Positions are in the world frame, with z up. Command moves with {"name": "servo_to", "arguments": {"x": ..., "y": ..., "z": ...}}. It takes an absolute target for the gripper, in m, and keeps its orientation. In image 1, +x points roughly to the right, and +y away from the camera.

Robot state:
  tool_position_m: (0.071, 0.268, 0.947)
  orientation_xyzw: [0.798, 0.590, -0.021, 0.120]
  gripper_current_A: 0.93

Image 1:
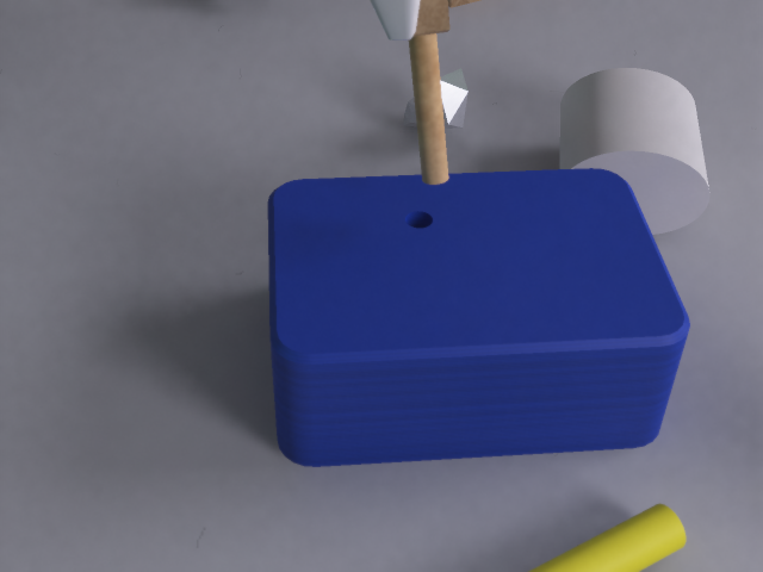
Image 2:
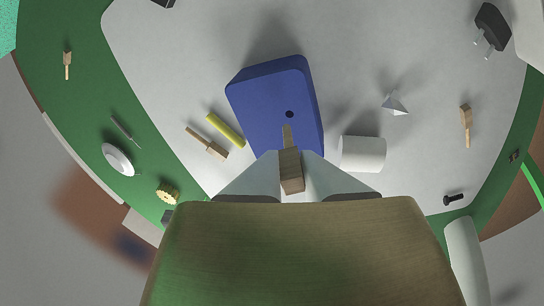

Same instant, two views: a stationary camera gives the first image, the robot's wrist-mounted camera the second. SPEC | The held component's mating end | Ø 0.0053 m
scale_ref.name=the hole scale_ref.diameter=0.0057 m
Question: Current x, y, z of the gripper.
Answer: (0.071, 0.268, 0.947)
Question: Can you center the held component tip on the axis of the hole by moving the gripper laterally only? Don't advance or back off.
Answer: {"name": "servo_to", "arguments": {"x": 0.068, "y": 0.269, "z": 0.947}}
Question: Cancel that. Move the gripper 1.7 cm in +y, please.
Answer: {"name": "servo_to", "arguments": {"x": 0.071, "y": 0.285, "z": 0.947}}
